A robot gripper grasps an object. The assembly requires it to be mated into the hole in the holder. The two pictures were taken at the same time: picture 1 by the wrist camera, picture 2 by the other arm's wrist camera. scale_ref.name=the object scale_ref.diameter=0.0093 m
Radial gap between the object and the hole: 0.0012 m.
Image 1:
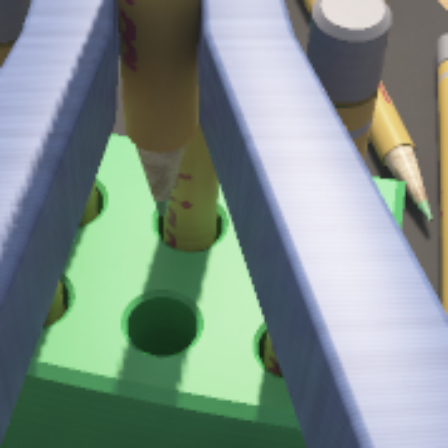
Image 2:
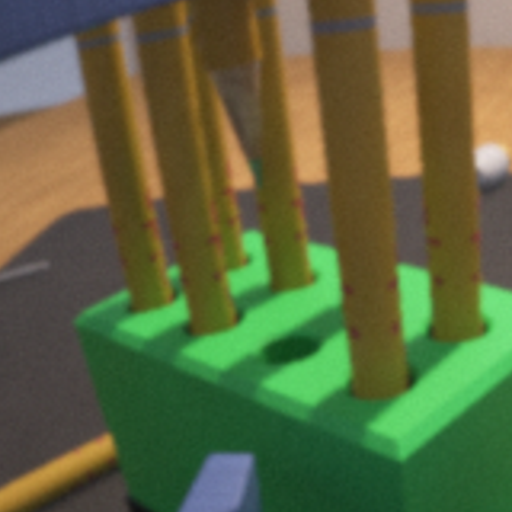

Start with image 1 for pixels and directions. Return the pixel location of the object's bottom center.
(162, 214)
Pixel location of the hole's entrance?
(162, 323)
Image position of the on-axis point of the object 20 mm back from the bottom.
(160, 131)
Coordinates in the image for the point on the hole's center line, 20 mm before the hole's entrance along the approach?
(163, 253)
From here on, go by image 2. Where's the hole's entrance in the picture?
(288, 346)
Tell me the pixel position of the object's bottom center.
(260, 188)
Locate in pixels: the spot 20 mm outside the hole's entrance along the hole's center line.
(271, 243)
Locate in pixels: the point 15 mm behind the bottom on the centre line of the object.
(241, 102)
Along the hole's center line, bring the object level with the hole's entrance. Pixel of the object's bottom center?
(285, 347)
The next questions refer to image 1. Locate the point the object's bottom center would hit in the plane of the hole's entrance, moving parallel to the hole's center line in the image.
(160, 324)
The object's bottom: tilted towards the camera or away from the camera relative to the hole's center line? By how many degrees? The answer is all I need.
5.2 degrees away
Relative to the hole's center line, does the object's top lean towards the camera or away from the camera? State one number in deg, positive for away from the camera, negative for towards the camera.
-5.2
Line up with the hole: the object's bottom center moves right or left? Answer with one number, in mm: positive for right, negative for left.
0
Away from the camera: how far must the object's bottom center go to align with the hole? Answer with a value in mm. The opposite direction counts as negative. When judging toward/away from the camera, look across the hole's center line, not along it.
0
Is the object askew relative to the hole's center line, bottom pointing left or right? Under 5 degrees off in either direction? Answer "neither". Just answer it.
neither
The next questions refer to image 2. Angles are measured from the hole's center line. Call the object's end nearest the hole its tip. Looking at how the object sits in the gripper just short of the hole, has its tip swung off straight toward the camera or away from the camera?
Its tip has swung 3.6° away from the camera.
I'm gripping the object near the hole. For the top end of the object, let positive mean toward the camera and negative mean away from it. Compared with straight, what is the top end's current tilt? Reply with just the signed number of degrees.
3.6
